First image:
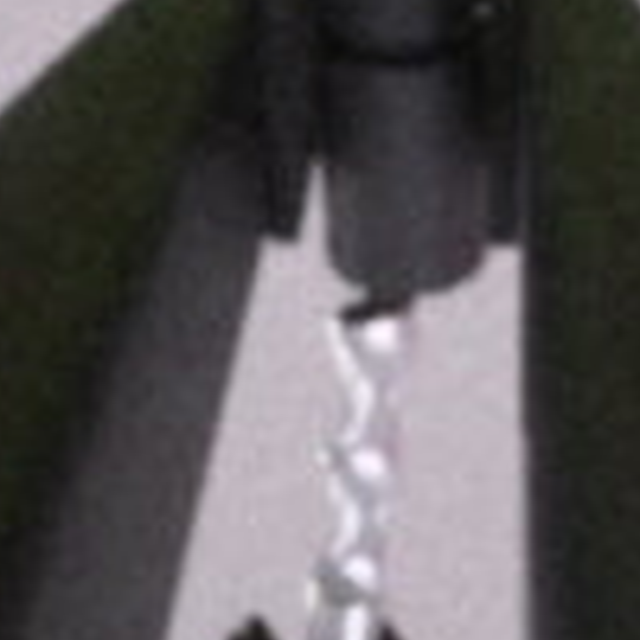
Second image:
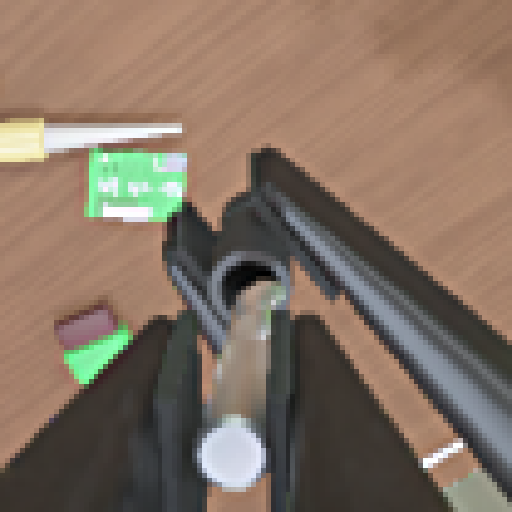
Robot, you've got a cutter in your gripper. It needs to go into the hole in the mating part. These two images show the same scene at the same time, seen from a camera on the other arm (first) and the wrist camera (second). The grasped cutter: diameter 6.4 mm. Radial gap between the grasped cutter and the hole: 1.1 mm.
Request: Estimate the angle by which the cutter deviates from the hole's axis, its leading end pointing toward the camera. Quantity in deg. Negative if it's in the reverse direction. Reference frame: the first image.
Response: 11
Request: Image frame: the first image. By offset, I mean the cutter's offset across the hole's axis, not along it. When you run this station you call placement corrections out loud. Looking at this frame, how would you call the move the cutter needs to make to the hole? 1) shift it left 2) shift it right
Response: 2
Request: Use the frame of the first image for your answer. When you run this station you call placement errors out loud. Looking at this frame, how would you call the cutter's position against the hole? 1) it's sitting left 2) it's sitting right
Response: 1
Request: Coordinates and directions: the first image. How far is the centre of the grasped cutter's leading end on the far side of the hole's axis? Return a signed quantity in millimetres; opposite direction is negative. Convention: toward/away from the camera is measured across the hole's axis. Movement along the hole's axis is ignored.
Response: 0.3
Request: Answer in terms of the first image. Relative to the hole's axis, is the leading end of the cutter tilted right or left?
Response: Right
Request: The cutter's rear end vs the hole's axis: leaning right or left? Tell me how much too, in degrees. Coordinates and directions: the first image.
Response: Left, 6°
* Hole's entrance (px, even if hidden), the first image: (407, 248)
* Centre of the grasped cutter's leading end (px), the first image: (376, 309)
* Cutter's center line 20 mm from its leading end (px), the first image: (359, 468)
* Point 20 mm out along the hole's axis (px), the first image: (416, 456)
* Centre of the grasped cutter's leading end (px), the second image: (262, 296)
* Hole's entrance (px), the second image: (250, 289)
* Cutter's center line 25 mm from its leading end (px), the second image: (254, 339)
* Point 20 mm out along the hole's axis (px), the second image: (243, 355)
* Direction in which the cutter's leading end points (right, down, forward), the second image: [0.02, -0.15, 0.99]
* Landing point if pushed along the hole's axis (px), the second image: (264, 279)
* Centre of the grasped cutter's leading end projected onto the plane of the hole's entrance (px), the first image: (372, 247)
